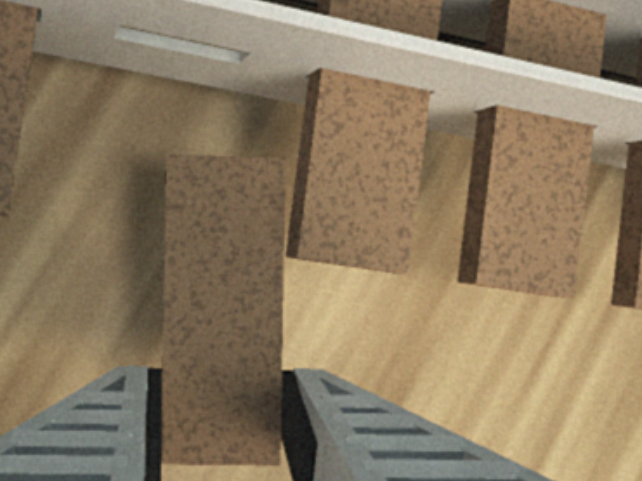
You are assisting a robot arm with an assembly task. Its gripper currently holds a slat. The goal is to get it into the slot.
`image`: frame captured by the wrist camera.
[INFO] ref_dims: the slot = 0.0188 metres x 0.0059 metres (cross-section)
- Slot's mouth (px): (182, 45)
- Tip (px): (224, 158)
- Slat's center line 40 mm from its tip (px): (220, 422)
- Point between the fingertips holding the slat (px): (219, 391)
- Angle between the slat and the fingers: 70°
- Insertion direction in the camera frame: [0.14, -0.99, 0.04]
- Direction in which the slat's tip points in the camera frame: [0.02, -1.00, 0.01]
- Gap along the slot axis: 13.8 mm
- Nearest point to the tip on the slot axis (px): (169, 141)
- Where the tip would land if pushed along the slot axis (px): (236, 68)
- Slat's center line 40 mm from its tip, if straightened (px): (189, 421)
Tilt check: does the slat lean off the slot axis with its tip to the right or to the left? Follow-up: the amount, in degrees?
Left, 7°
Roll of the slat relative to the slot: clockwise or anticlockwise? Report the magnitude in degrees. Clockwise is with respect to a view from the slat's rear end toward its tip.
Anticlockwise, 11°
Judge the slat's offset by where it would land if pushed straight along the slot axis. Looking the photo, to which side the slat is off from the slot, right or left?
Right
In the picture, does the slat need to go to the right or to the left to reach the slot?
It needs to go to the left.
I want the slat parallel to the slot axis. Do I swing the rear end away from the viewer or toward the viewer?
Toward
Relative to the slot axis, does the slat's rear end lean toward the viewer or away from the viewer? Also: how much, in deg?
Away, 2°
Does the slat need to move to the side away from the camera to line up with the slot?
No
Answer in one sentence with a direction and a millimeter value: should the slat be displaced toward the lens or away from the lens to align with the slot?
It should be displaced 7.6 mm toward the lens.
